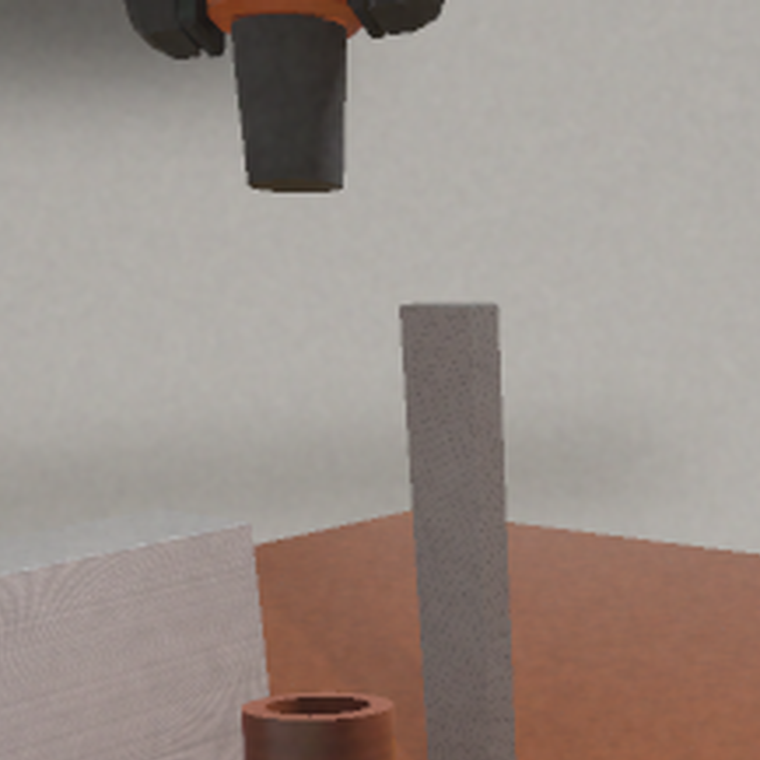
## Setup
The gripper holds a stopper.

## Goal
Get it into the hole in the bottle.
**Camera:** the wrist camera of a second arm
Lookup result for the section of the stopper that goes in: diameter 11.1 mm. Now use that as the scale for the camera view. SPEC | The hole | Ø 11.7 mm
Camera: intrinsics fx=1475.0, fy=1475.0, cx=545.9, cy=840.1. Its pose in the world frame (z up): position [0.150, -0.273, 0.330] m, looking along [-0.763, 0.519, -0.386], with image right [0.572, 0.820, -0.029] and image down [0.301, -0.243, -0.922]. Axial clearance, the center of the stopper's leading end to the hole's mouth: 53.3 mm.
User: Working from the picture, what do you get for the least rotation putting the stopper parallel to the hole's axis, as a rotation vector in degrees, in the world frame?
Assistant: [0, 0, 0]
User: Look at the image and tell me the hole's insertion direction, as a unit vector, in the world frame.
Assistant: [0.09, -0.09, -0.99]
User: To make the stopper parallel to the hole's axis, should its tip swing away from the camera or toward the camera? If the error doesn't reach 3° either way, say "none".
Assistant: none
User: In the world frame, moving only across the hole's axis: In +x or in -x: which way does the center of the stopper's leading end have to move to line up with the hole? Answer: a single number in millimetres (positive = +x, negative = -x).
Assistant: 0.0
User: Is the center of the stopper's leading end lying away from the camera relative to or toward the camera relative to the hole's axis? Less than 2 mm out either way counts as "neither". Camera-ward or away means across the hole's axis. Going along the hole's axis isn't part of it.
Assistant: neither
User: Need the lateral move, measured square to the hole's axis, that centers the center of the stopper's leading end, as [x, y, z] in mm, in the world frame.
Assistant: [0.0, 0.0, 0.0]
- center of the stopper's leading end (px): (295, 186)
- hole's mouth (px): (318, 705)
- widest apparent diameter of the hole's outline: 106 px
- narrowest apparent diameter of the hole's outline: 19 px
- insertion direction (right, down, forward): [0.00, 0.96, 0.27]
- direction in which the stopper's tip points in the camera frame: [0.00, 0.96, 0.28]
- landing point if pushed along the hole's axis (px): (317, 705)
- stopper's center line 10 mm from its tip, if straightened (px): (291, 77)
